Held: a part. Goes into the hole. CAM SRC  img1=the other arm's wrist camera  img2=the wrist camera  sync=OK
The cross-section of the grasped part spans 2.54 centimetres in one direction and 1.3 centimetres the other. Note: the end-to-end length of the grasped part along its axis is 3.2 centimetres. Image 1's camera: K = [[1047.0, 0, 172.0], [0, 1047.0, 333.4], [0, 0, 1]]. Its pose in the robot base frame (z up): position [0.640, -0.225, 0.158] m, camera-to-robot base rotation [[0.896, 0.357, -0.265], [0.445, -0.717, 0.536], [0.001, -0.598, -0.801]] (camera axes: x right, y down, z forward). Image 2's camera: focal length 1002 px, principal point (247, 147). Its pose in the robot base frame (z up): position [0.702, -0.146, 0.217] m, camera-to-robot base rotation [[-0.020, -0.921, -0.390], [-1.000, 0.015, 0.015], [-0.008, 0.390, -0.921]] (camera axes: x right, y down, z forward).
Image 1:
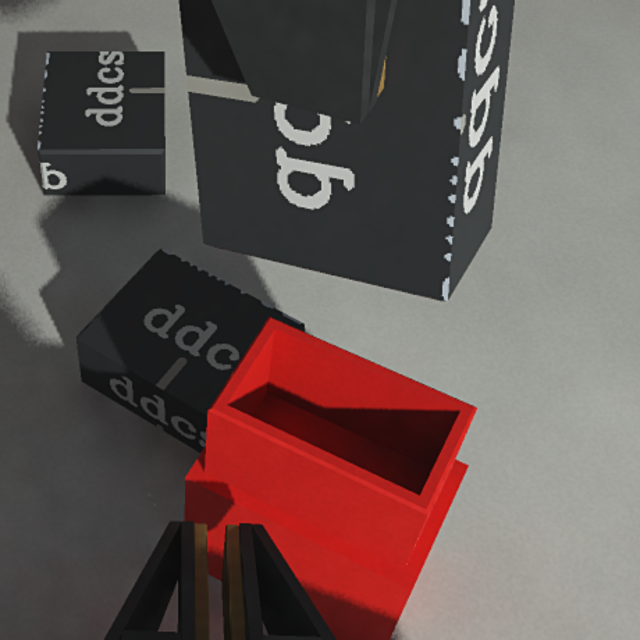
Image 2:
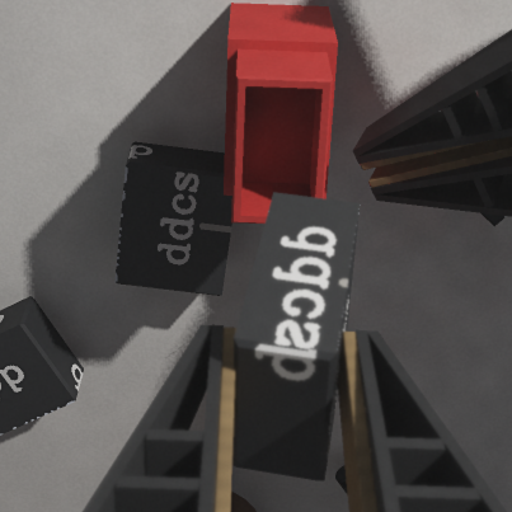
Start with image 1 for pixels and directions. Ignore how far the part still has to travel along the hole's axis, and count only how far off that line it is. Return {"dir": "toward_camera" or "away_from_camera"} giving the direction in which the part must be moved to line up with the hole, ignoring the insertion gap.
{"dir": "away_from_camera"}
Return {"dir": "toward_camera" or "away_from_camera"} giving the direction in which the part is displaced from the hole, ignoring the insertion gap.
{"dir": "toward_camera"}
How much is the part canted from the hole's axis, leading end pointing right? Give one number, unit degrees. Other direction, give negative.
+10
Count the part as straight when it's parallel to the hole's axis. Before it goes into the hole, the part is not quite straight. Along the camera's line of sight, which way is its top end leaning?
Away from the camera
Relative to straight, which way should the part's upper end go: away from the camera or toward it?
Its upper end should go toward the camera.
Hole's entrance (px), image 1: (343, 407)
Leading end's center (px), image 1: (345, 241)
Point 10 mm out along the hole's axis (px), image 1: (354, 362)
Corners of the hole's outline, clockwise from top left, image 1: (275, 328), (460, 410), (419, 495), (226, 404)
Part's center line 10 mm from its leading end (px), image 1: (345, 153)
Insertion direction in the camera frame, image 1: [0.00, 0.60, 0.80]
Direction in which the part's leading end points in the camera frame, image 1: [0.10, 0.78, 0.62]
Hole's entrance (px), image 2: (280, 154)
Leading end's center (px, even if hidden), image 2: (312, 258)
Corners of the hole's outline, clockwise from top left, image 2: (245, 86), (322, 88), (313, 218), (240, 215)
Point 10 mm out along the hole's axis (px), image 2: (281, 176)
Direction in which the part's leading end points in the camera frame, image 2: [0.18, -0.57, 0.80]
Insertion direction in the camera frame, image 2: [0.01, -0.39, 0.92]
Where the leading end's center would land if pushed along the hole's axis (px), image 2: (303, 168)
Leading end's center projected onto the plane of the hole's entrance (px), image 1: (309, 423)
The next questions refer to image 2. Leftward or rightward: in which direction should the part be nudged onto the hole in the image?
Leftward
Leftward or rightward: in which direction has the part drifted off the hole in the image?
Rightward
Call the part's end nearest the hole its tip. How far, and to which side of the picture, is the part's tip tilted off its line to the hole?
11° to the right
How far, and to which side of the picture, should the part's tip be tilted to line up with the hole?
11° to the left
